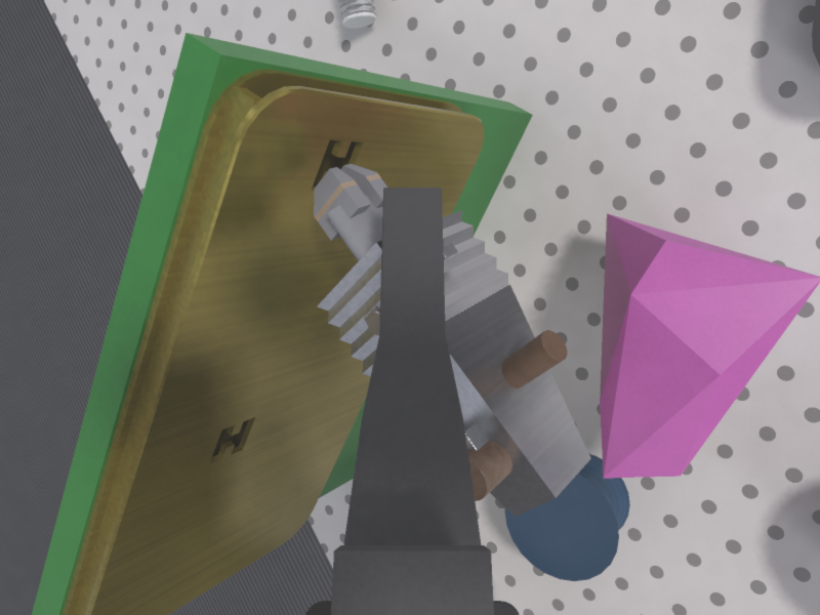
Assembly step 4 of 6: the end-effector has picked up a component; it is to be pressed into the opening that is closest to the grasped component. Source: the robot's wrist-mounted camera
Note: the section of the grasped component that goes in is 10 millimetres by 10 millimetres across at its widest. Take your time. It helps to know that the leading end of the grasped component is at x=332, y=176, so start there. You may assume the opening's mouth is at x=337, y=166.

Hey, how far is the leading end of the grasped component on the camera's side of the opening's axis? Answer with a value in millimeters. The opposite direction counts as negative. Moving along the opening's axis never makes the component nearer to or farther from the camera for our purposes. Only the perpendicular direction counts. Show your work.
Tip at x=332, y=176, opening at x=337, y=166
Gap along the axis ≈ 5.1 mm
Pushed straight in, it lands at x=313, y=163
Its miss has a component of 21.6 px toward the camera
Scale that way ≈ 3.06 px/mm
Offset = 21.6 / 3.06 = 7.1 mm
=> 7.1
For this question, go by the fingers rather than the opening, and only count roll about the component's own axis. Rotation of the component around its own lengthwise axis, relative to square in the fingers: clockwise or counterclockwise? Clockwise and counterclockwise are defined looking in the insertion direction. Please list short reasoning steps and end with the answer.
Across its tip, its midline runs from x=325, y=185 to x=340, y=166
Square in the fingers, that would run from x=332, y=182 to x=333, y=169
So it's rolled about 32° clockwise
=> clockwise
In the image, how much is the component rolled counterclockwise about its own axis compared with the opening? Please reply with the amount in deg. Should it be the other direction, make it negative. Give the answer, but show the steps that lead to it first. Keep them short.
Across its tip, its midline runs from x=325, y=185 to x=340, y=166
Matched to the opening, that would run from x=323, y=186 to x=342, y=165
So it's rolled about 11° counterclockwise
=> 11
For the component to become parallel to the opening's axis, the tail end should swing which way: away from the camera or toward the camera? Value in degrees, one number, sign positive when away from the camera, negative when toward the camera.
-13
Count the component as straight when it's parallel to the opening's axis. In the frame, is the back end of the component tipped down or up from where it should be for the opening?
down
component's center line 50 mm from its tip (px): x=492, y=400
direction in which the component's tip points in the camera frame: [-0.57, -0.81, 0.13]
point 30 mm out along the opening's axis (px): x=455, y=243
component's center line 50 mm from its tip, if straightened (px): x=556, y=325
